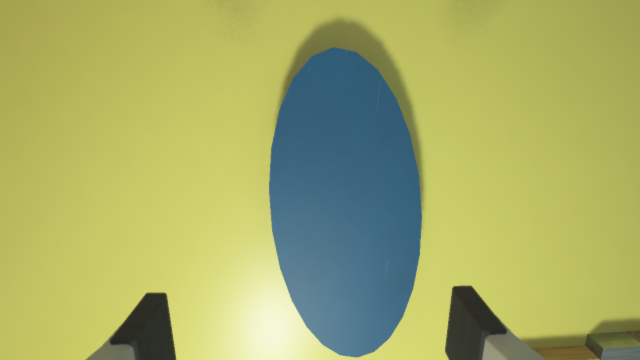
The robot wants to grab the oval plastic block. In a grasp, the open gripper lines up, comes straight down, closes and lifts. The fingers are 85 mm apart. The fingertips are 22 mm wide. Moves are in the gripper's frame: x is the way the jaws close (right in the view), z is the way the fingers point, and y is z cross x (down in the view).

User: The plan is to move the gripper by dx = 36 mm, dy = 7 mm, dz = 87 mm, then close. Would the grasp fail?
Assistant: Yes.

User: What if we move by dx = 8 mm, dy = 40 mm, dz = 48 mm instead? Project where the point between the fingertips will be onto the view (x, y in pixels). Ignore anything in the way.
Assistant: (329, 325)

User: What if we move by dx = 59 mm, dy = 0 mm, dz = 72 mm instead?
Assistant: (424, 226)

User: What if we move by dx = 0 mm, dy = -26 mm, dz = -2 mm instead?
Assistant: (310, 250)
